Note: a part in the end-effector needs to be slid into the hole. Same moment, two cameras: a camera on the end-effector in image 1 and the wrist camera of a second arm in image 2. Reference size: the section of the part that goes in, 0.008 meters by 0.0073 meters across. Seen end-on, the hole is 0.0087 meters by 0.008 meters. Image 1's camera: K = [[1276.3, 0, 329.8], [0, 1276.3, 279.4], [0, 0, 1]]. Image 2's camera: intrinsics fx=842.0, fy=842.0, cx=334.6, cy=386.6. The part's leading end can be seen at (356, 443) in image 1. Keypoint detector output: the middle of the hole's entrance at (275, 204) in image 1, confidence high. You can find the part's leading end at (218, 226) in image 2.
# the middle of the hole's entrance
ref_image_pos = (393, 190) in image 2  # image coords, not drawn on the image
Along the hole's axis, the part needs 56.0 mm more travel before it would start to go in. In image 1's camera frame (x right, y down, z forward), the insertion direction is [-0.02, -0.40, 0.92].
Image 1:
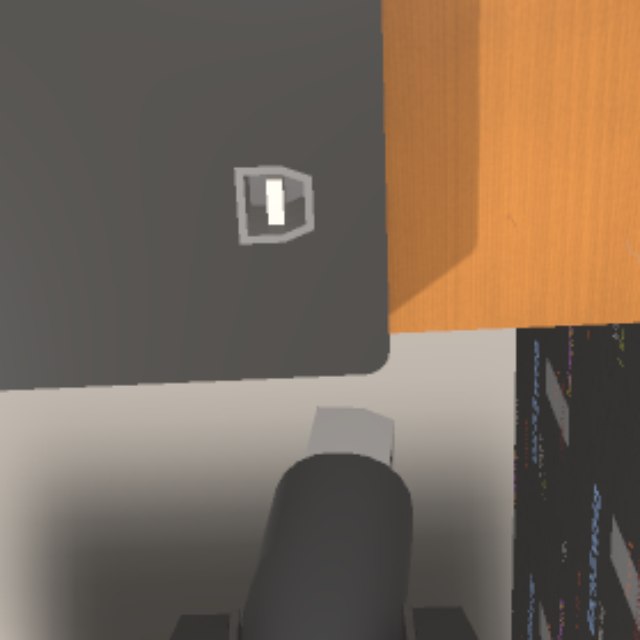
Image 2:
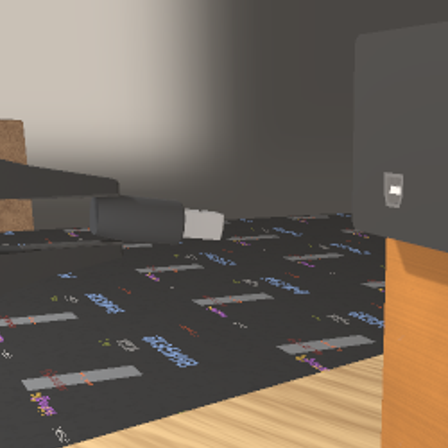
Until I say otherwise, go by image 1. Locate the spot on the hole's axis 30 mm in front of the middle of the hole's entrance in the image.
(270, 296)

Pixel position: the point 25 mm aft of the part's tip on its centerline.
(327, 611)

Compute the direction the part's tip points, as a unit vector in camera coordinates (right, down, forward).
[0.11, -0.41, 0.91]

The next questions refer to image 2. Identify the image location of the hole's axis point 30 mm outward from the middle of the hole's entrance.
(306, 193)

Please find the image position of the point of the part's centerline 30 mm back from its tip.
(113, 217)

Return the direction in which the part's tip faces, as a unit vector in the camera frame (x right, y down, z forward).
[0.88, -0.01, 0.47]

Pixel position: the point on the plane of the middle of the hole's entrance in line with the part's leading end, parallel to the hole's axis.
(385, 217)

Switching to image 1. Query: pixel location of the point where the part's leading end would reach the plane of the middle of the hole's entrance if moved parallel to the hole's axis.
(340, 230)

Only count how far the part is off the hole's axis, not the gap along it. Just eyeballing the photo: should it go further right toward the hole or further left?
It should go further left.

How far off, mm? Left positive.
-8.7 mm

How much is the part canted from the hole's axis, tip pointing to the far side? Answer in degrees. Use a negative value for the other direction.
-1

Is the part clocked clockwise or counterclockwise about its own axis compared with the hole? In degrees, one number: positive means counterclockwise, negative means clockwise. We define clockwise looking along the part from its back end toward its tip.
-1

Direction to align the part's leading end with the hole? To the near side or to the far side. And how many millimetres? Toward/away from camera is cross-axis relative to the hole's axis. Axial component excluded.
Near side, 3.8 mm

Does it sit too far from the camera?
Yes.

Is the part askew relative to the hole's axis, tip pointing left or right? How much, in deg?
Right, 7°

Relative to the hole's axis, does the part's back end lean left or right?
Left

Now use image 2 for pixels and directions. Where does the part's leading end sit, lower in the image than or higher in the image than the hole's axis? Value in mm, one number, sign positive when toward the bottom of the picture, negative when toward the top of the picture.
8.1

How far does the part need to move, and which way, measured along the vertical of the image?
8.1 mm toward the top

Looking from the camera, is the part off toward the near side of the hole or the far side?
Far side

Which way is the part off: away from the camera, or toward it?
away
